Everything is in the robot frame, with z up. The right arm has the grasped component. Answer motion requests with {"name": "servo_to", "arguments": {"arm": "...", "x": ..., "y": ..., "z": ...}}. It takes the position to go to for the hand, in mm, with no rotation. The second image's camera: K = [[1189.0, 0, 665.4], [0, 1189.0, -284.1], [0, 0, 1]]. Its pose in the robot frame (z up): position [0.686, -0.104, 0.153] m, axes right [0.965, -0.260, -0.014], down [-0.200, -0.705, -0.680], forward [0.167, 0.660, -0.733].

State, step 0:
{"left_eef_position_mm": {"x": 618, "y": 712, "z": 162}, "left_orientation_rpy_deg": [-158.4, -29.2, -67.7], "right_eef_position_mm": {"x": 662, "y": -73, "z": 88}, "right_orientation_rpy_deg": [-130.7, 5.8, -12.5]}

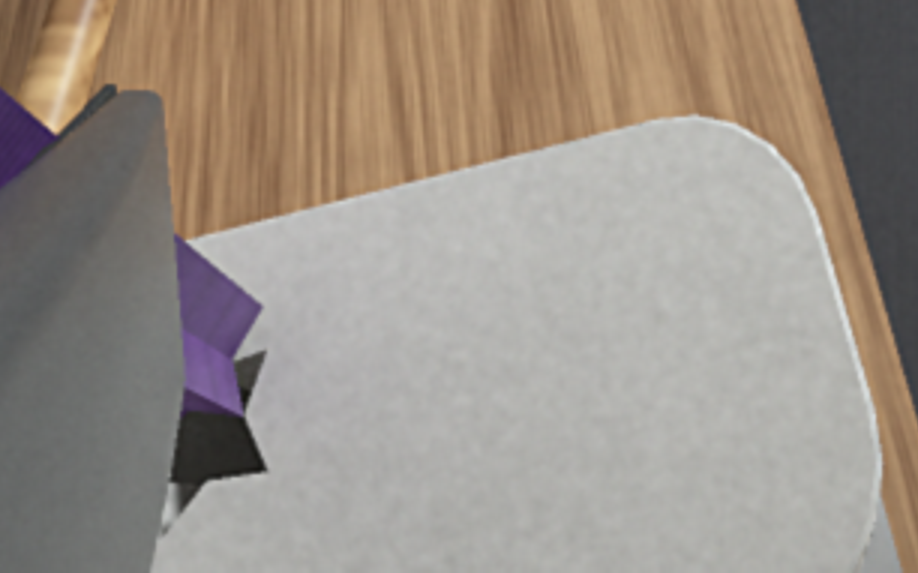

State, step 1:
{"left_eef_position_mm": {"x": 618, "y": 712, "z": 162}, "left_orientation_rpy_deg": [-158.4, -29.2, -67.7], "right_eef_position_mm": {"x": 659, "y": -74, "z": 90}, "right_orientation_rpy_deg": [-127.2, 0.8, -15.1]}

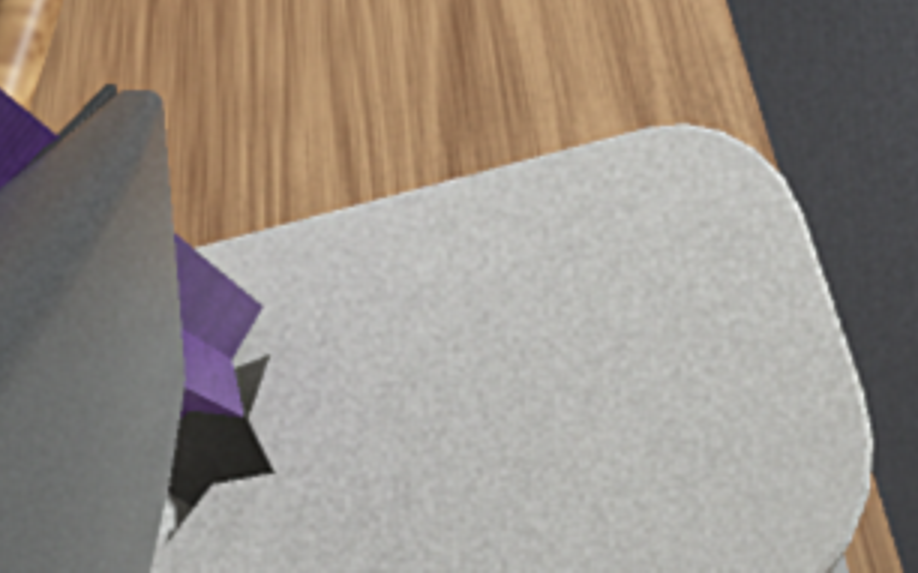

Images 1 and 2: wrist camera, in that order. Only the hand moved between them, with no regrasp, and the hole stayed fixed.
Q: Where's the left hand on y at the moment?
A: 712 mm
